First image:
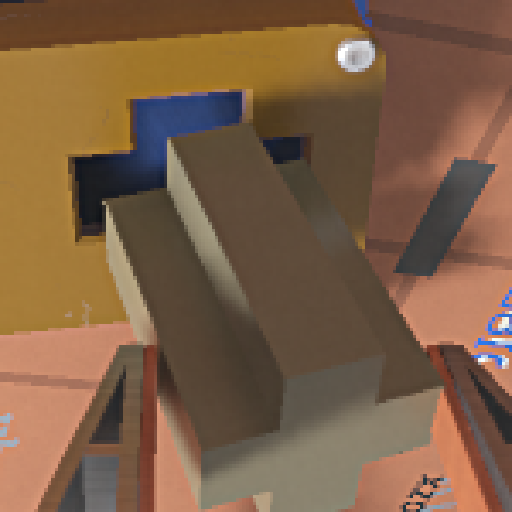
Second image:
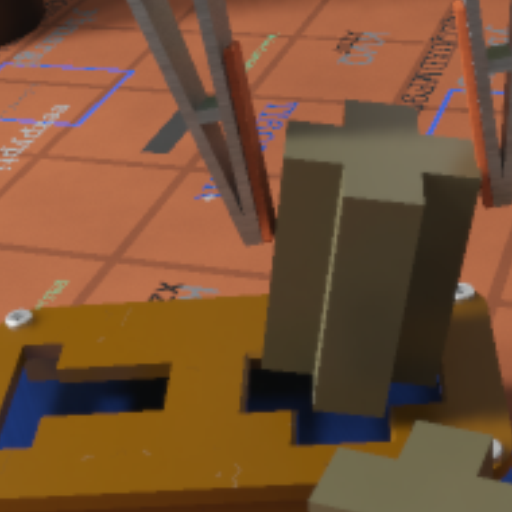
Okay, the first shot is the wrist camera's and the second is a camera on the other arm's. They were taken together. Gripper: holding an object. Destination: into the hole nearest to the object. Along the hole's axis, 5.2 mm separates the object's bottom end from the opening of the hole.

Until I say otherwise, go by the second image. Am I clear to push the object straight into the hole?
No. Tilt the object's rear end 11° left and 3° farther from the camera, pivoting on its leading end. Shift the object 1.7 mm left. Then guide it straight in.
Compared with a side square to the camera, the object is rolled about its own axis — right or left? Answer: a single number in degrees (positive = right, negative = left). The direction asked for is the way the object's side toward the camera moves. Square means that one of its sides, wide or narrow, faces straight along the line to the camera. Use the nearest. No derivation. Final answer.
5
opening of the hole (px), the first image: (191, 190)
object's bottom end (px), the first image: (205, 209)
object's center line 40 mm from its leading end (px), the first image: (297, 396)
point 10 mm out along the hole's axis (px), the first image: (199, 229)
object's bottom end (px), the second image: (348, 355)
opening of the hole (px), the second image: (342, 376)
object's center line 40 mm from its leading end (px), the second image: (375, 189)
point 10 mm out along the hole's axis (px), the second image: (338, 337)
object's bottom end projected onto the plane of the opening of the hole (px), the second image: (350, 375)
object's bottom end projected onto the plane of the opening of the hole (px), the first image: (201, 189)
